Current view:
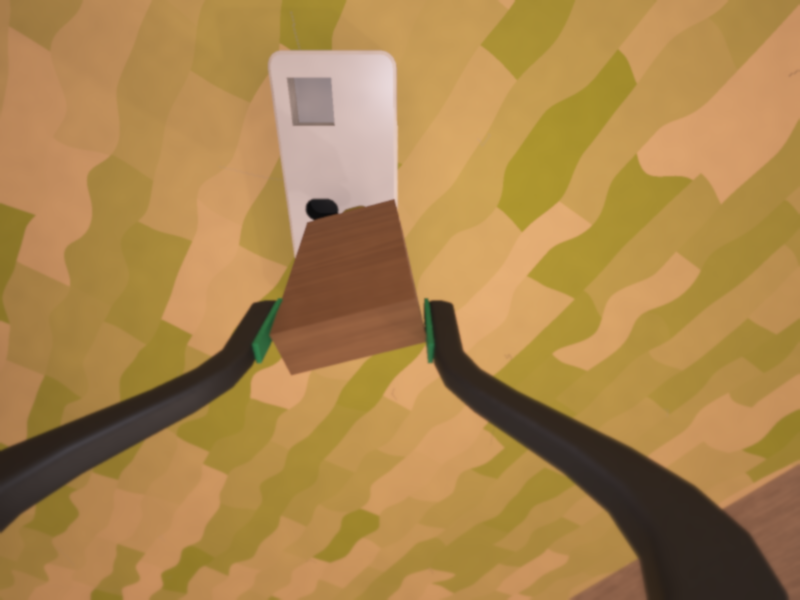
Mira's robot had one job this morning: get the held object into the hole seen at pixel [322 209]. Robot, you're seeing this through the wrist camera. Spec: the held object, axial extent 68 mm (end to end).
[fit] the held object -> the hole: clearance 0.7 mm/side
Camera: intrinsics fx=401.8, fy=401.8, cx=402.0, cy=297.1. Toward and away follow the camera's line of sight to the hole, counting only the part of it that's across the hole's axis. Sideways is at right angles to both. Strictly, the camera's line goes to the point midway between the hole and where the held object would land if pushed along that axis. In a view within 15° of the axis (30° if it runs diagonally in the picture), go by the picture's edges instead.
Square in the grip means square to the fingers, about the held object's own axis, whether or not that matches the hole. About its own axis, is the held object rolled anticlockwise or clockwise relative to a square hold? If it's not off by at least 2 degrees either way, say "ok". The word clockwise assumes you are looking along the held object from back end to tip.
Anticlockwise
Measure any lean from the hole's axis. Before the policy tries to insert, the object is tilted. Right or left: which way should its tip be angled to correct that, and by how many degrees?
Right, 5.3 degrees
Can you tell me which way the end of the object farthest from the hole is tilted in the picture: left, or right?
Right
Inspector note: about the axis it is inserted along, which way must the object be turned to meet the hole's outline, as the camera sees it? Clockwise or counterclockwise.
clockwise
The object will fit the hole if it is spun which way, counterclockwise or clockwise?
clockwise
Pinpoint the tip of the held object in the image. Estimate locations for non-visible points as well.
(356, 215)
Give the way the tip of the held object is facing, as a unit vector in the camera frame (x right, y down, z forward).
[-0.08, -0.52, 0.85]
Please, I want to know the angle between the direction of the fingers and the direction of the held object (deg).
5.3 degrees
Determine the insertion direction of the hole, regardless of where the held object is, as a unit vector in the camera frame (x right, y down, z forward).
[0.00, -0.49, 0.87]
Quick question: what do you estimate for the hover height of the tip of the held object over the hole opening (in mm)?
5.4 mm
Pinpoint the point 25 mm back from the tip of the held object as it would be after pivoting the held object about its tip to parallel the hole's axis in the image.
(347, 243)
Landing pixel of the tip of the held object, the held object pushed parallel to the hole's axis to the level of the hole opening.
(357, 211)
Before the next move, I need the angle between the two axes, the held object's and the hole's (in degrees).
5.3 degrees
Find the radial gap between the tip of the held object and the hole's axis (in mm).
12.3 mm
